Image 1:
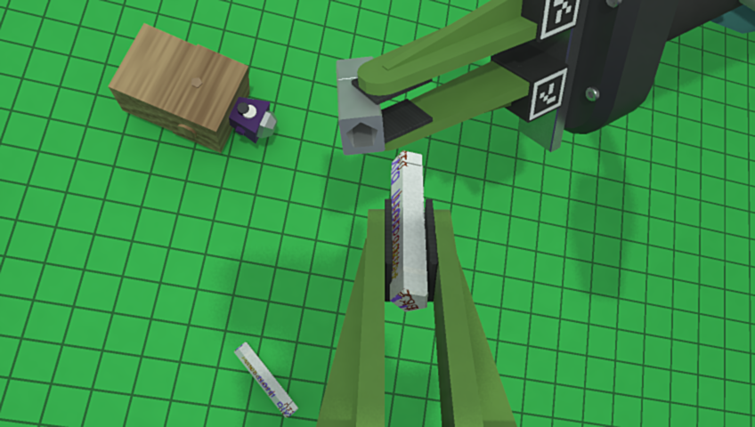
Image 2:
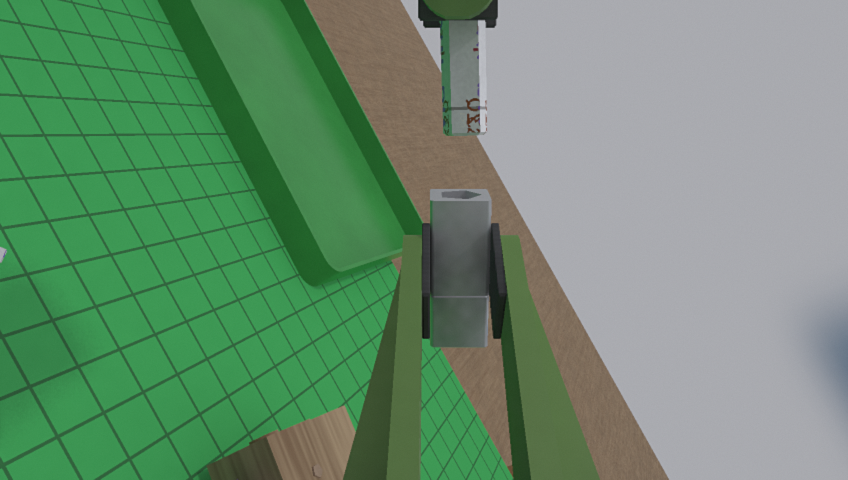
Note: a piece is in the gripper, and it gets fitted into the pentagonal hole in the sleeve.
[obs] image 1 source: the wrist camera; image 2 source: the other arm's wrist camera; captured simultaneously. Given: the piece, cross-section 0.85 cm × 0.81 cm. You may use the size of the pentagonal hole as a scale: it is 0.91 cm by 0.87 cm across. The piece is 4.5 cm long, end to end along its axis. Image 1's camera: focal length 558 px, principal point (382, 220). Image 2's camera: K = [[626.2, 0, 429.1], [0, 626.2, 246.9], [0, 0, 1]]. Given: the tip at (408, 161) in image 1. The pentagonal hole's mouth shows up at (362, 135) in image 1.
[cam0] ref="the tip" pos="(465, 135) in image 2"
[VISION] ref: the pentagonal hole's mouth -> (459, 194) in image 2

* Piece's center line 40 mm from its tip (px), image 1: (410, 282)
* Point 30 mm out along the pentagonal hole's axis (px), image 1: (369, 208)
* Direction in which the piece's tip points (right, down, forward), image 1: [0.02, -0.74, 0.68]
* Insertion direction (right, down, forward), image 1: [-0.08, -0.70, 0.71]
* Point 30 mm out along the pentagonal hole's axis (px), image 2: (461, 48)
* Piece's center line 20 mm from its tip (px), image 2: (462, 25)
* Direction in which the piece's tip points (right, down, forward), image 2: [0.04, 0.98, 0.19]
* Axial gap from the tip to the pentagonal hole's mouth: 13.9 mm
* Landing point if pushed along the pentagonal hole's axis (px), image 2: (464, 206)
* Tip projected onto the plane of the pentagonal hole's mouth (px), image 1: (402, 130)

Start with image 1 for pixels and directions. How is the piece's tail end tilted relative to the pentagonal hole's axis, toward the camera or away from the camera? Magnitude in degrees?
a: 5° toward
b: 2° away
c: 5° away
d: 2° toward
b

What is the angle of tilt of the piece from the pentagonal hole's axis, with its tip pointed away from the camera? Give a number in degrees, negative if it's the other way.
-2

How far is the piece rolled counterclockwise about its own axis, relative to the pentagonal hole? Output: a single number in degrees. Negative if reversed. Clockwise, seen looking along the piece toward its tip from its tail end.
+17

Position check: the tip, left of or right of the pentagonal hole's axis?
Right

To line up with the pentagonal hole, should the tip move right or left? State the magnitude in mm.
Left, 11.6 mm
